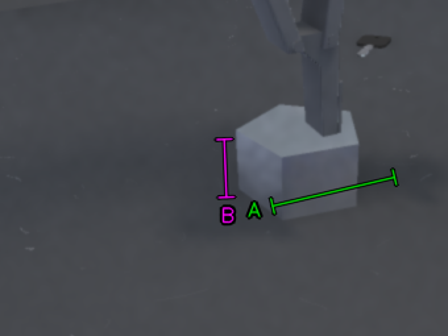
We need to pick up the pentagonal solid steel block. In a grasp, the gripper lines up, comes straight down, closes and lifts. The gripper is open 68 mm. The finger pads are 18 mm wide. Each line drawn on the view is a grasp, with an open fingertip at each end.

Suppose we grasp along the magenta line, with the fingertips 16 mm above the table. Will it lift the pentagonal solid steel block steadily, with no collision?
No.
